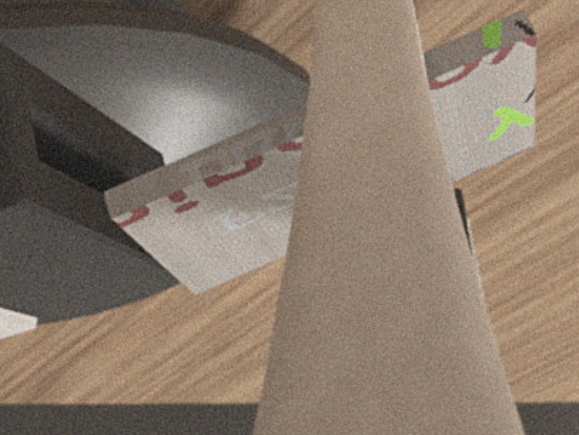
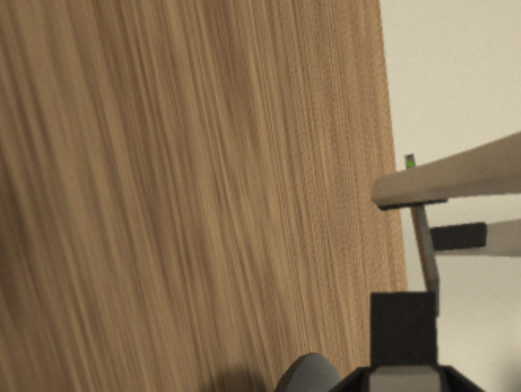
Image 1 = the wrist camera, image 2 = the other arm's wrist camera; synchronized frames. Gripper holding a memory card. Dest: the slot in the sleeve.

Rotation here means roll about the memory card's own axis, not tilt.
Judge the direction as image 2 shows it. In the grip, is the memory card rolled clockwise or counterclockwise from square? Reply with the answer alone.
Clockwise
